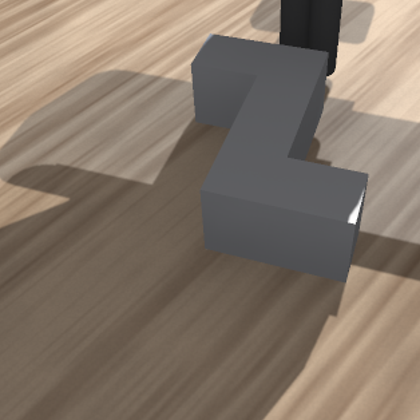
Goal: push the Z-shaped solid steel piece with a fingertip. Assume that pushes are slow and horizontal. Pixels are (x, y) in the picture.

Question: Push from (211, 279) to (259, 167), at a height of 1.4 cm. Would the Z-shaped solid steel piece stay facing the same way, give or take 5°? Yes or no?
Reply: Yes
